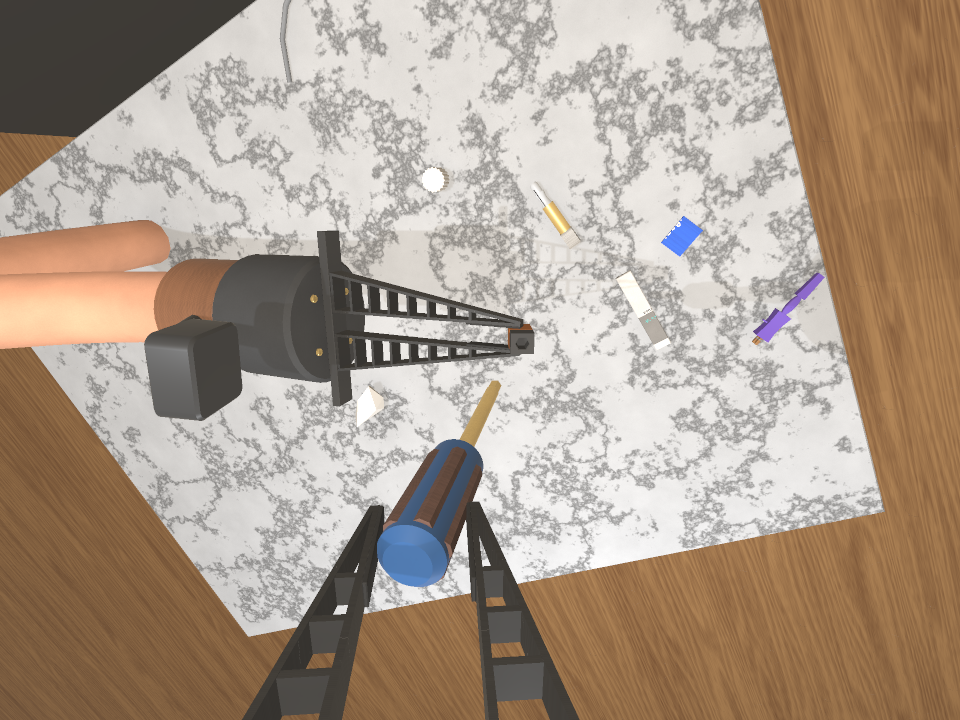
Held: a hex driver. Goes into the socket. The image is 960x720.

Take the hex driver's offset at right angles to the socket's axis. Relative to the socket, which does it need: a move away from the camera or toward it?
toward
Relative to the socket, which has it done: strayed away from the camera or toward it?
away
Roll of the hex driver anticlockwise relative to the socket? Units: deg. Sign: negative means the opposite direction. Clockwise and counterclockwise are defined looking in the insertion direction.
+5
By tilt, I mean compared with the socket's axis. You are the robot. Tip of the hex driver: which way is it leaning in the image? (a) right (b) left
a
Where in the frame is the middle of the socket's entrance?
(522, 343)
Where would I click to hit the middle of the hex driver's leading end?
(495, 385)
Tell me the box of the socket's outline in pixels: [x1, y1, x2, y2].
[516, 338, 528, 349]
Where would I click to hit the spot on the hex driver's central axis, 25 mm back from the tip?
(486, 403)
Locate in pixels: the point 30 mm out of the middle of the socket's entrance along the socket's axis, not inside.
(528, 359)
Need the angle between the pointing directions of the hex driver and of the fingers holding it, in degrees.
15
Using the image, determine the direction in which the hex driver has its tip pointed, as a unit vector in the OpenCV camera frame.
[0.20, -0.29, 0.93]
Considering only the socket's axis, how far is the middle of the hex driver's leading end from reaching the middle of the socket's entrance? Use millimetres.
10 mm
